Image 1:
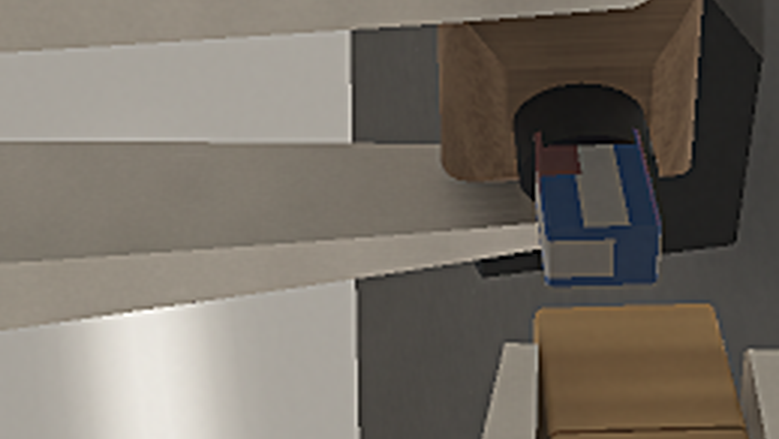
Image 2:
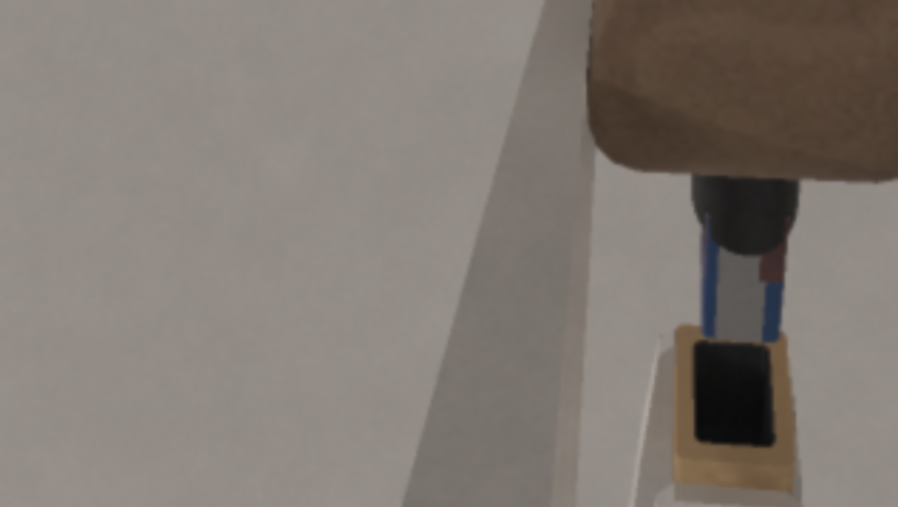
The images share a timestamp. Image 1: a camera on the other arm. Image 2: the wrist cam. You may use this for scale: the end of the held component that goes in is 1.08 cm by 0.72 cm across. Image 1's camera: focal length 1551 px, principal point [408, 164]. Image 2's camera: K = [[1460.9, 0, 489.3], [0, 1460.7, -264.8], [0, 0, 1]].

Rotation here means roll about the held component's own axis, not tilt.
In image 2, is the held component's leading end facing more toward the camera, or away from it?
away

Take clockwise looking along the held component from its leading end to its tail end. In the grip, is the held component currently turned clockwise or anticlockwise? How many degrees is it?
0 degrees

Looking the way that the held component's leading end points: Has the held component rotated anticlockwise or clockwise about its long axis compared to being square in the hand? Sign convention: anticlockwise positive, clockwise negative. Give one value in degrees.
0
